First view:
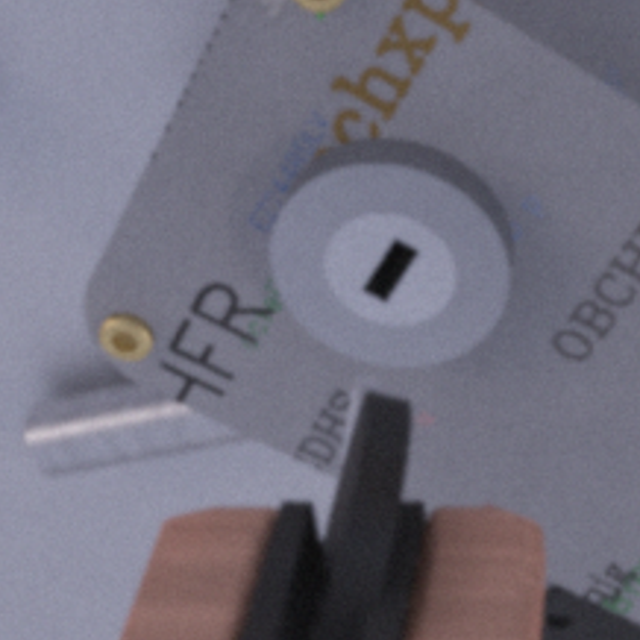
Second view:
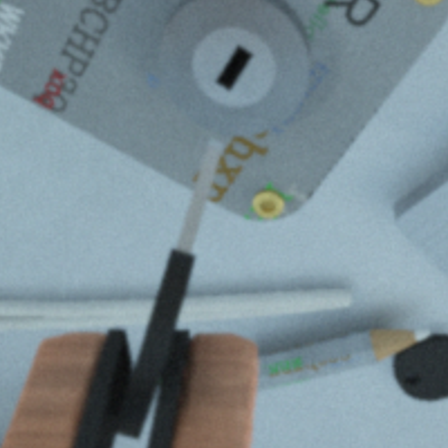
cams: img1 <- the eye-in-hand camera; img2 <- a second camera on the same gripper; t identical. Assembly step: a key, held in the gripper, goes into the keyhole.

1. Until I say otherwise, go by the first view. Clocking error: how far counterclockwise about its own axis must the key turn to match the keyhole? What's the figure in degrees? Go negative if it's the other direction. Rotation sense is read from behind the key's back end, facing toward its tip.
-14

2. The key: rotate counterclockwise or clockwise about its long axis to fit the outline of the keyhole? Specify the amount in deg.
Clockwise, 14 degrees

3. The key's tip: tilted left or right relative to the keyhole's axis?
Left

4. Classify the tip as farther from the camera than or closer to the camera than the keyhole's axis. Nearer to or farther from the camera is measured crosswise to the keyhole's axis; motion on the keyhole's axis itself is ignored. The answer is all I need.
Closer

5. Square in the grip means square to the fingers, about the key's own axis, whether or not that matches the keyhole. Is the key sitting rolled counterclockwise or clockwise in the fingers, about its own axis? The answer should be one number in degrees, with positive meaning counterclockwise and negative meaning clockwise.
-19

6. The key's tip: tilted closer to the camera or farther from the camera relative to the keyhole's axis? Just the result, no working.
Farther

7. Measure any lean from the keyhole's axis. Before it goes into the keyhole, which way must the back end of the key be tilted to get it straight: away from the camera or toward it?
The back end must be tilted 18° away from the camera.
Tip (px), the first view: (366, 387)
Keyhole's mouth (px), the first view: (390, 270)
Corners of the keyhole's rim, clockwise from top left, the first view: (395, 236), (420, 251), (386, 303), (360, 290)
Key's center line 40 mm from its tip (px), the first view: (344, 619)
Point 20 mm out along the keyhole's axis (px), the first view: (357, 401)
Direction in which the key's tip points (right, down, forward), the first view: [-0.14, -0.45, 0.88]
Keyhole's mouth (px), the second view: (234, 68)
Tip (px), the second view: (215, 145)
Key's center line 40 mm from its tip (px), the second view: (134, 410)
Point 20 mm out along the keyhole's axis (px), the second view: (221, 135)
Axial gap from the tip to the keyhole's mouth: 0.020 m
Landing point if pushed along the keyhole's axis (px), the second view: (228, 77)
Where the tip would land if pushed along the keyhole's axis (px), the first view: (398, 257)

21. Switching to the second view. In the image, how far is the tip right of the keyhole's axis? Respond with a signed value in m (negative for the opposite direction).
-0.001

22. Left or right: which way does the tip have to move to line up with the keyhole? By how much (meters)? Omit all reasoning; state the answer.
Right, 0.001 m

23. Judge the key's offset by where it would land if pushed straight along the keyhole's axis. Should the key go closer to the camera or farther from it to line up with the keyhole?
Closer

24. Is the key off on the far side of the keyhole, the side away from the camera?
Yes
